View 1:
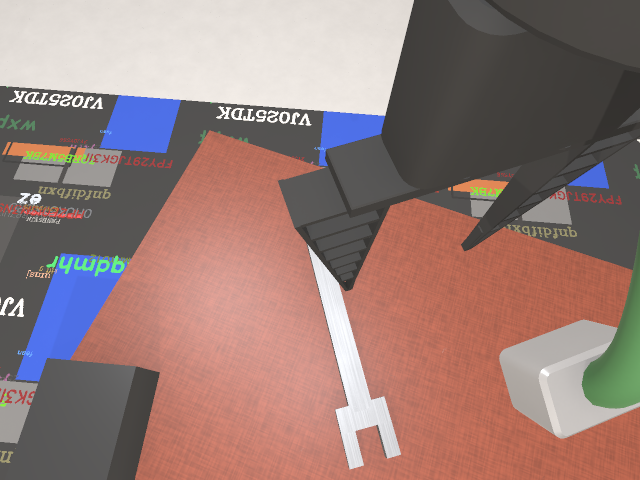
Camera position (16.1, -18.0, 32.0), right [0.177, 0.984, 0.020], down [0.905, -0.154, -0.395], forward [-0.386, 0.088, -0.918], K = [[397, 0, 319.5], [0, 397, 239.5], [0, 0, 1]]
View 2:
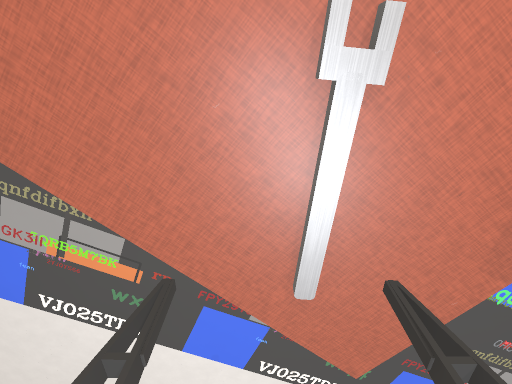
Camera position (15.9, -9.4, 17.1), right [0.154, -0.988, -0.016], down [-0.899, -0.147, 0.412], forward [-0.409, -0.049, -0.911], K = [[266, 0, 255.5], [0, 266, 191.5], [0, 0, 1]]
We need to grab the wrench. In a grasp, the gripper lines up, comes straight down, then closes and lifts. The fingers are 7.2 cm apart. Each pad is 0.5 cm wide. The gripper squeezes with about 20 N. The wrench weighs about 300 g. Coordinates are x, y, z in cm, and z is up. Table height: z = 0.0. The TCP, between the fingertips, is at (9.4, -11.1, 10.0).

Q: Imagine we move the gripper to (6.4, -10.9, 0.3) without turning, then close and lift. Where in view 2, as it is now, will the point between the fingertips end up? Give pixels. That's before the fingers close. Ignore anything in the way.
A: (259, 218)

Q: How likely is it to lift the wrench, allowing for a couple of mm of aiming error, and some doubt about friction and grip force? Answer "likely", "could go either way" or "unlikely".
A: unlikely

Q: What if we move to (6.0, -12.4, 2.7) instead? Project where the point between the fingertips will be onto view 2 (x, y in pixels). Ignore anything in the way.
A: (281, 245)

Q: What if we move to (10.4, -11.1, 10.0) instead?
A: (285, 260)

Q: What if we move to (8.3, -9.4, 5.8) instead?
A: (235, 235)

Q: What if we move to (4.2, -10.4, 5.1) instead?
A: (245, 289)
